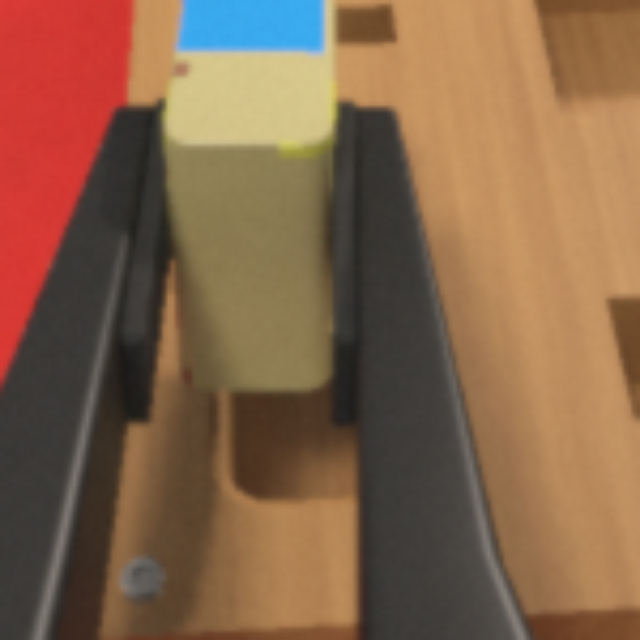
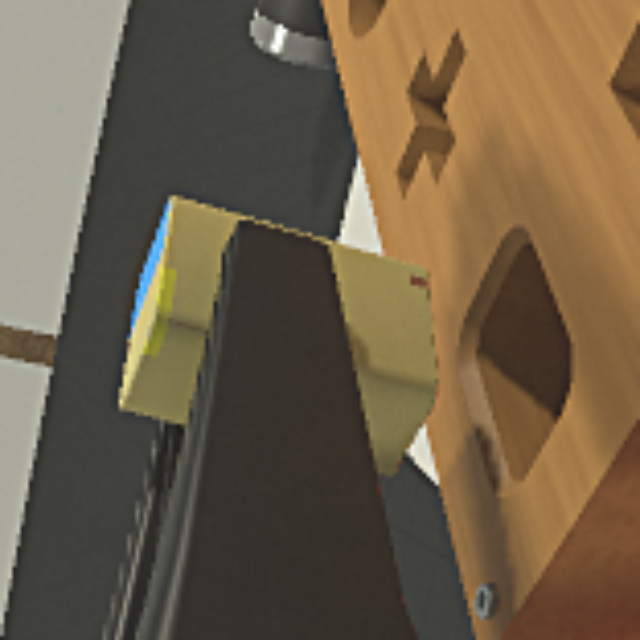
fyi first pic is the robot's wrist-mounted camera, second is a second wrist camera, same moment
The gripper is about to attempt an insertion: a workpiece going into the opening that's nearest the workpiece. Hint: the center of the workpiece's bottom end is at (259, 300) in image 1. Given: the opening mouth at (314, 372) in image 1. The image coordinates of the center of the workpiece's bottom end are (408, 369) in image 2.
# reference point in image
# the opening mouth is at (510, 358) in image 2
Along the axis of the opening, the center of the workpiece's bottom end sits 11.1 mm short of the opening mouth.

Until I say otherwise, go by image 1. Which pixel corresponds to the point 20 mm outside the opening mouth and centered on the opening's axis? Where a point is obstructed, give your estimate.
(310, 256)
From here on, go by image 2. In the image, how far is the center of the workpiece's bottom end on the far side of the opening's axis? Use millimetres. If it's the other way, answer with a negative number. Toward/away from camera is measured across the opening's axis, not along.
4.9
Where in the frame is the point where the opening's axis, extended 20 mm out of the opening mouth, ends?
(358, 331)
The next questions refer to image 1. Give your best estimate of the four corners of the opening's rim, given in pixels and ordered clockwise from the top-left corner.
(226, 273), (392, 265), (413, 484), (224, 494)
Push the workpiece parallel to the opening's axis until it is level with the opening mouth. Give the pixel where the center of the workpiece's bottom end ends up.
(263, 362)
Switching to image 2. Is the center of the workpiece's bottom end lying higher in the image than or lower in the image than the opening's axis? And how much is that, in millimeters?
Lower, 3.5 mm
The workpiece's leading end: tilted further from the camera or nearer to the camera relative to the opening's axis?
Nearer
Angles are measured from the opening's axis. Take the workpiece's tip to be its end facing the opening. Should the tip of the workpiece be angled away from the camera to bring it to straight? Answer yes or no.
yes
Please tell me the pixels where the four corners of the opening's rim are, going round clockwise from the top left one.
(515, 224), (573, 376), (503, 499), (458, 342)
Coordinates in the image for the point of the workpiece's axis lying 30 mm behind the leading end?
(174, 307)
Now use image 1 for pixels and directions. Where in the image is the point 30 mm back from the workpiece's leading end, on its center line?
(254, 87)
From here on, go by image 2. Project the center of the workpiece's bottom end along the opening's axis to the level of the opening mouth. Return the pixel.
(489, 383)
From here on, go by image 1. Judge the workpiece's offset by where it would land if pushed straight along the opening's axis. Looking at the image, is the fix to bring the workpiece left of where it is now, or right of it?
The fix is to bring it right.
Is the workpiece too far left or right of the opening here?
left
